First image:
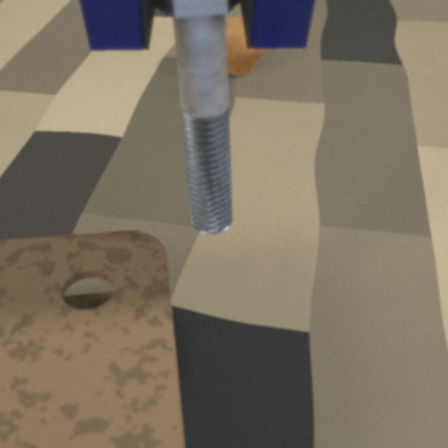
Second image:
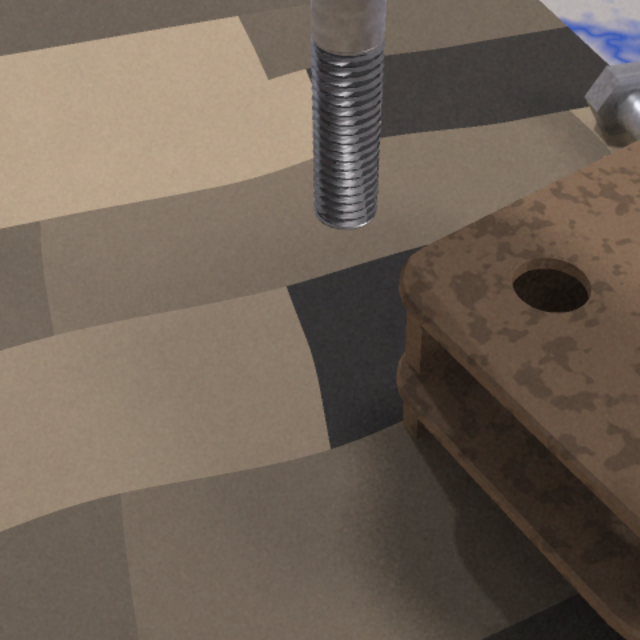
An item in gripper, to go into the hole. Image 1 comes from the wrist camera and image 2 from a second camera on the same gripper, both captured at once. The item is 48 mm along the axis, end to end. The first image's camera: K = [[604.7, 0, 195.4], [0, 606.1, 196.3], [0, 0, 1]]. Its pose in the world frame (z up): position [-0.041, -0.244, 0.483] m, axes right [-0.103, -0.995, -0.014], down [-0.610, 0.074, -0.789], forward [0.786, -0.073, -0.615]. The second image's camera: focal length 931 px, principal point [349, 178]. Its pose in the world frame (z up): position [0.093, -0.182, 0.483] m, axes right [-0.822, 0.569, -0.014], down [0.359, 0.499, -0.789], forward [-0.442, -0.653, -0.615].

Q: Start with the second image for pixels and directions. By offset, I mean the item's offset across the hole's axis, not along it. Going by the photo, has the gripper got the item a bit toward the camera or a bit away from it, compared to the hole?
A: A bit away from the camera, 8 mm.
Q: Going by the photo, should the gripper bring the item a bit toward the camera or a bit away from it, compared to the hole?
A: A bit toward the camera, 8 mm.
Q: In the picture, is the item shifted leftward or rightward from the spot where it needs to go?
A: It's shifted leftward.
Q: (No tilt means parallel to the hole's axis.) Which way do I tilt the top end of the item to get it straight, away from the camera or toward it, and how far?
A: Away from the camera, 2.2 degrees
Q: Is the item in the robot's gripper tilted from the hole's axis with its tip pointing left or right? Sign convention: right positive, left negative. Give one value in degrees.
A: -1.9
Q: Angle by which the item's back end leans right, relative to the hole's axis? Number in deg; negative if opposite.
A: 1.9
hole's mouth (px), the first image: [88, 289]
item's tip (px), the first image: [212, 222]
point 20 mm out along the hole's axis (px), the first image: [71, 196]
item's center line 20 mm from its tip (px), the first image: [206, 130]
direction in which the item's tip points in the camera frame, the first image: [0.06, 0.78, 0.62]
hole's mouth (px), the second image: [551, 284]
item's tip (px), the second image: [345, 210]
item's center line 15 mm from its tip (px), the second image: [346, 111]
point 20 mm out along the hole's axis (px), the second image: [575, 142]
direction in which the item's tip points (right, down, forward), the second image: [-0.02, 0.76, 0.65]
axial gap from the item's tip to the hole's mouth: 2 mm
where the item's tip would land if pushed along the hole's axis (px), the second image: [345, 221]
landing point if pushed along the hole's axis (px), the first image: [212, 229]
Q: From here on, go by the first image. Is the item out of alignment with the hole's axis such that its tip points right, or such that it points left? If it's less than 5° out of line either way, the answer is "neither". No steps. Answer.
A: neither
